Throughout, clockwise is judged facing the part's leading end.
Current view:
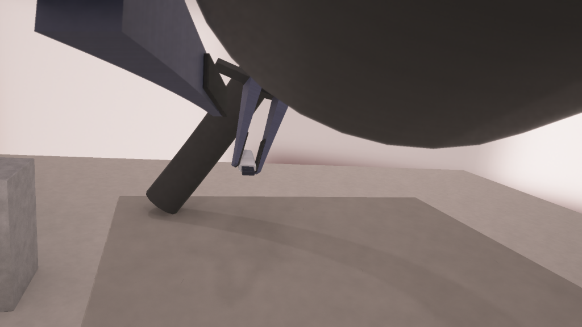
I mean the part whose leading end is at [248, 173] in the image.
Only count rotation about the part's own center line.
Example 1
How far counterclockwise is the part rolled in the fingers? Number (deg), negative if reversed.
17
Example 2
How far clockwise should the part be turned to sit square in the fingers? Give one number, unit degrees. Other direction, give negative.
17
